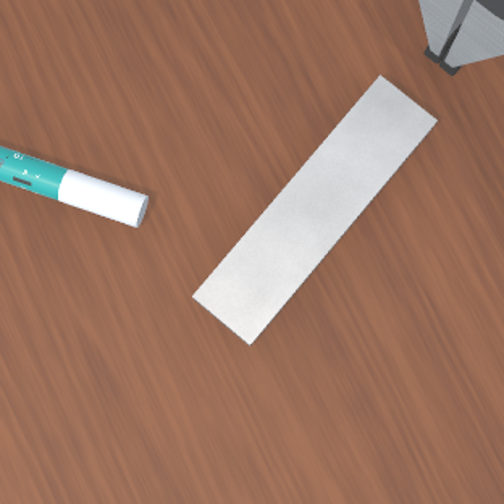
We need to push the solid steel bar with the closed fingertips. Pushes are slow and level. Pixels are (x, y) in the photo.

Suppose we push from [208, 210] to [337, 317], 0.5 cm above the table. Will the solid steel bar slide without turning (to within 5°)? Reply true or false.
false
